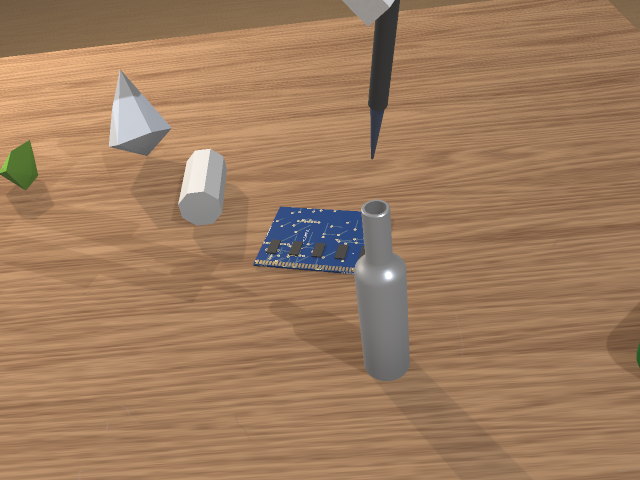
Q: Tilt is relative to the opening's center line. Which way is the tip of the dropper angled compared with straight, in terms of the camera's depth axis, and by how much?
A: Away from the camera, 13°

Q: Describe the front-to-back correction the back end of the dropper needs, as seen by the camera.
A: Leaning away from the camera

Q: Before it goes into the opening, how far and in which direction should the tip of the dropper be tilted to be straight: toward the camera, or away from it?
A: 13° toward the camera

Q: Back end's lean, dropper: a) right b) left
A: a

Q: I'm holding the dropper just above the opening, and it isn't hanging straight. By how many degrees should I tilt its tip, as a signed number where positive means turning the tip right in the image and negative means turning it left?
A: 7°

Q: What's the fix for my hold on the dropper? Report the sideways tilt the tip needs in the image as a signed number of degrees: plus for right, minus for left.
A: 7°
